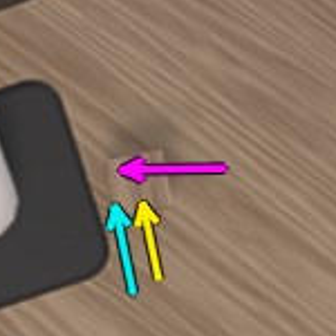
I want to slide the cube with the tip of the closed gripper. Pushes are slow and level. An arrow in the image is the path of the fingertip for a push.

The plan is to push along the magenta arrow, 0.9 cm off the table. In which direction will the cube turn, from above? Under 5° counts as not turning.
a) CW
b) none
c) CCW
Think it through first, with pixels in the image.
The push goes from (223, 168) to (123, 170).
In the image, it goes mostly left.
The center of mass is at (137, 185).
The push's line passes above the center of mass.
Pushing left, above the center of mass, turns it counterclockwise.
Answer: c
